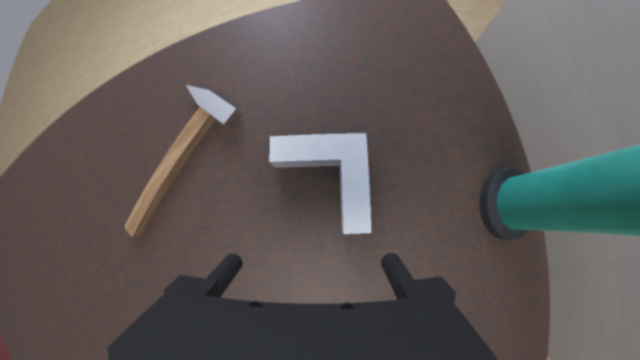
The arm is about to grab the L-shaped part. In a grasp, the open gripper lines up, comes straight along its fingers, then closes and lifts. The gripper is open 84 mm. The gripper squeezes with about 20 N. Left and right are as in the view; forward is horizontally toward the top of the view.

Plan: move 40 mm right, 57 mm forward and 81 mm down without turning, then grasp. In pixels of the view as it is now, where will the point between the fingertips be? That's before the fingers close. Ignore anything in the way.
(359, 185)

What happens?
The fingers miss it, and close on air.

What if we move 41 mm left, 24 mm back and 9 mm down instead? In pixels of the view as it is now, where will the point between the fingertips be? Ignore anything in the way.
(250, 293)

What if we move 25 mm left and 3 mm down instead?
(269, 262)

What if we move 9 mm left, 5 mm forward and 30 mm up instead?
(287, 265)

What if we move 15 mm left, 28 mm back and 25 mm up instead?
(278, 323)
